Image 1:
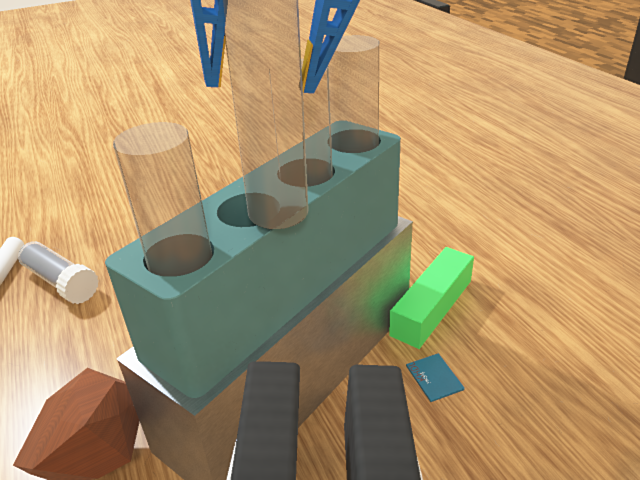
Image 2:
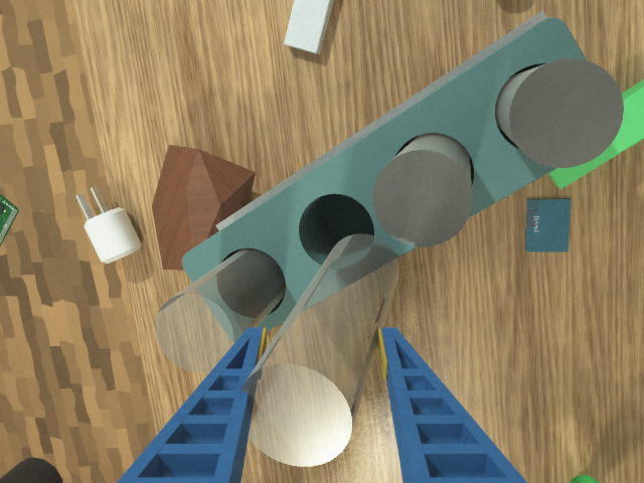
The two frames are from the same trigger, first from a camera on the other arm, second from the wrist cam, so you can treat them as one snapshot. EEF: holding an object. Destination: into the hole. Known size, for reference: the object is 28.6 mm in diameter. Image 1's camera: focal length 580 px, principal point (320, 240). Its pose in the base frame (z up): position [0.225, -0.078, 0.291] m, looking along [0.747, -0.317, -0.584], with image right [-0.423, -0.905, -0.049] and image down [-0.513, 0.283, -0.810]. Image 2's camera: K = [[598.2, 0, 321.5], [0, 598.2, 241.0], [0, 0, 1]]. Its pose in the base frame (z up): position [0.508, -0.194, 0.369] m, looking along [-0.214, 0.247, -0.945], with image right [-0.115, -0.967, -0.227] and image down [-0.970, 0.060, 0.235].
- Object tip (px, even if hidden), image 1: (278, 211)
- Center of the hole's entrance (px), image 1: (248, 209)
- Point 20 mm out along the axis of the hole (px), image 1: (243, 173)
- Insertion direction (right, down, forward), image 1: [0.05, 0.81, 0.58]
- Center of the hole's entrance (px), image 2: (336, 232)
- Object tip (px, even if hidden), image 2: (363, 267)
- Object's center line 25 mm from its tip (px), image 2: (352, 291)
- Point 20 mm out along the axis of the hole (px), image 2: (325, 243)
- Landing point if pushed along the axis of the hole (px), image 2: (364, 264)
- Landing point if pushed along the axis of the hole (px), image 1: (278, 217)
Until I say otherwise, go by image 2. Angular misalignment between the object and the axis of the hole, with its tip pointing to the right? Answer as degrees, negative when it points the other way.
+0.1
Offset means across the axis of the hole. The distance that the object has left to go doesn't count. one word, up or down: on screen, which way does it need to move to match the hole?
up
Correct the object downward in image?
No
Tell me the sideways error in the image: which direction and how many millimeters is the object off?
Right, 12 mm
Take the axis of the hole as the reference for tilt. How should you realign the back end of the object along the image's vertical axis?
Tilt it up
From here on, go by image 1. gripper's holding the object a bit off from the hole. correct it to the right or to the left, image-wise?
to the left
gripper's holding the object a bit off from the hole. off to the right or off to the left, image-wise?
to the right
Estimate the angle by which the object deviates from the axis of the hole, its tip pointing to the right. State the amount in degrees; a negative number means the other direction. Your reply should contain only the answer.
-0.7
